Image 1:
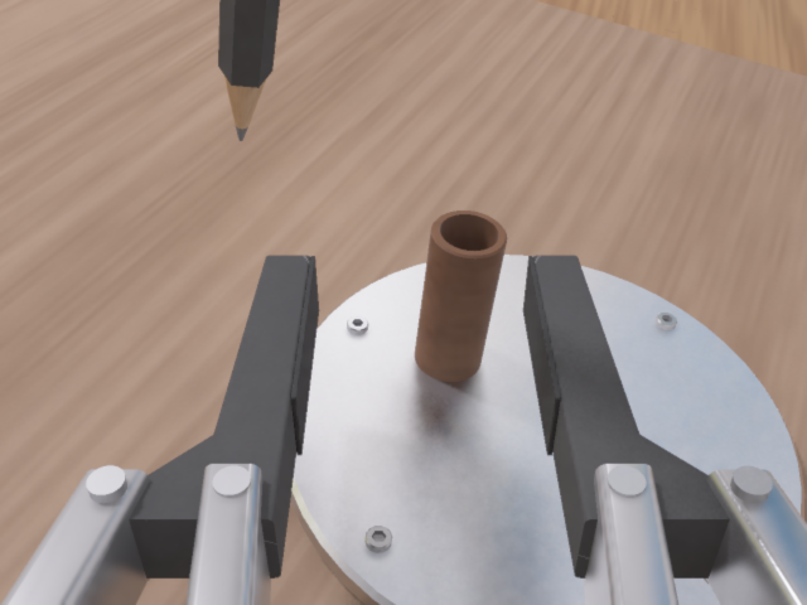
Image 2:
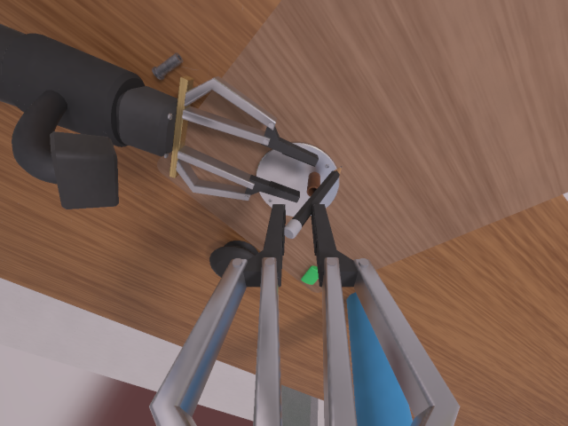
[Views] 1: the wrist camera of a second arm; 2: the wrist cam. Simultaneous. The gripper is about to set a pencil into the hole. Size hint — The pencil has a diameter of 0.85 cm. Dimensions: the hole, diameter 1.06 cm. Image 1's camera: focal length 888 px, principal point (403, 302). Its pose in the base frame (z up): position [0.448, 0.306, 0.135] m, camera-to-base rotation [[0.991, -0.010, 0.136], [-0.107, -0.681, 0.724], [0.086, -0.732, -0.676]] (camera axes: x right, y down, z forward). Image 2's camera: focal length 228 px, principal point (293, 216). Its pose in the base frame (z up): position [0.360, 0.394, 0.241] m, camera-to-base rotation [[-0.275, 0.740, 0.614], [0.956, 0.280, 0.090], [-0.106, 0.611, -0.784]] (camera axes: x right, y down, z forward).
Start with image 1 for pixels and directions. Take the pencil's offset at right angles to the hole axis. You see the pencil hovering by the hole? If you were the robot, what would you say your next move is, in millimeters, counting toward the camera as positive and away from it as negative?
+9.4 mm
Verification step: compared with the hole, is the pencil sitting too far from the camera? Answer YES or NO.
YES
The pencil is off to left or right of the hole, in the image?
Left
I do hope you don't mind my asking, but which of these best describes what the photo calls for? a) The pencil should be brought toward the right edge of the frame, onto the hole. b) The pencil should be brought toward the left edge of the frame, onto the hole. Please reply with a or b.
a
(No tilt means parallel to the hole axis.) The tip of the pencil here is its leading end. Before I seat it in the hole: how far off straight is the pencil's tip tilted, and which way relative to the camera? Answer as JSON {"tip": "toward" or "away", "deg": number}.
{"tip": "away", "deg": 20}
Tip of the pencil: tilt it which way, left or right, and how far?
7° to the right
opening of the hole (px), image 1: (469, 232)
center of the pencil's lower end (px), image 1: (240, 139)
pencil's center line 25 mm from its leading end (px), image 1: (247, 38)
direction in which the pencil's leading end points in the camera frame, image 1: [-0.20, 0.45, 0.87]
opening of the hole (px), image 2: (313, 192)
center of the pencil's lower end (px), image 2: (341, 166)
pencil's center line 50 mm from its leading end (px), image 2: (321, 192)
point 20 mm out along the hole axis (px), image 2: (312, 203)
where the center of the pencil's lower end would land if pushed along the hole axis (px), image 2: (341, 161)
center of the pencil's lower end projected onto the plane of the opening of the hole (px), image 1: (242, 185)
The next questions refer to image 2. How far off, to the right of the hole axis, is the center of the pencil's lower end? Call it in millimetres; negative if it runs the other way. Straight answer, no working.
27.5
